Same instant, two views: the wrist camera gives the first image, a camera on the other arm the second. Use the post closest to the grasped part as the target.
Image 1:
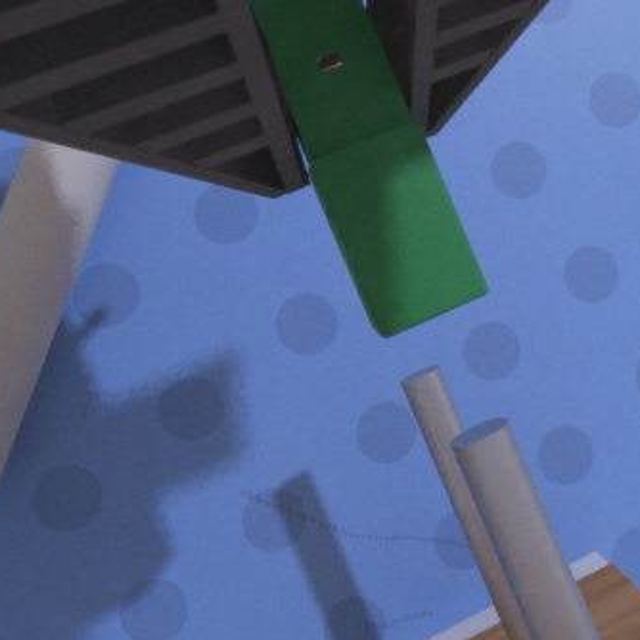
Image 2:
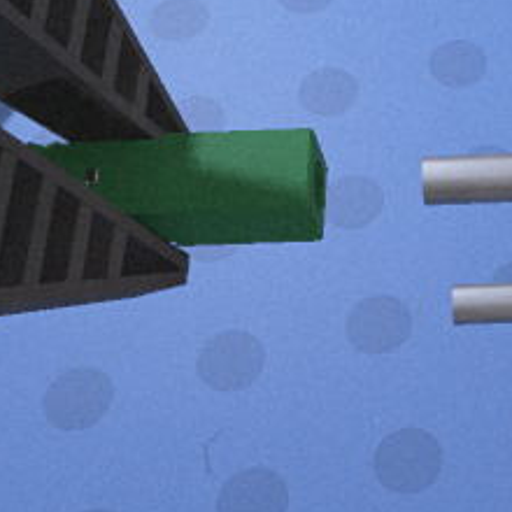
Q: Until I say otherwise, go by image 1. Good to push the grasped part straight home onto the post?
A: Yes. It's lined up and straight, so push it straight on.
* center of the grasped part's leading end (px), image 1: (429, 312)
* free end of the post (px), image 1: (479, 431)
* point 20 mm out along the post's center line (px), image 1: (389, 217)
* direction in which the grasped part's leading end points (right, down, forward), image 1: [0.38, 0.92, 0.02]
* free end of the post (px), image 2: (424, 181)
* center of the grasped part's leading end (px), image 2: (318, 185)
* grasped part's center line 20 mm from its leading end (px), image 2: (126, 192)
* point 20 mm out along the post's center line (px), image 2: (233, 188)
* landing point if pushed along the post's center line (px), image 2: (424, 181)
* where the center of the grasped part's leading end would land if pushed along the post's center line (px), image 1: (479, 431)
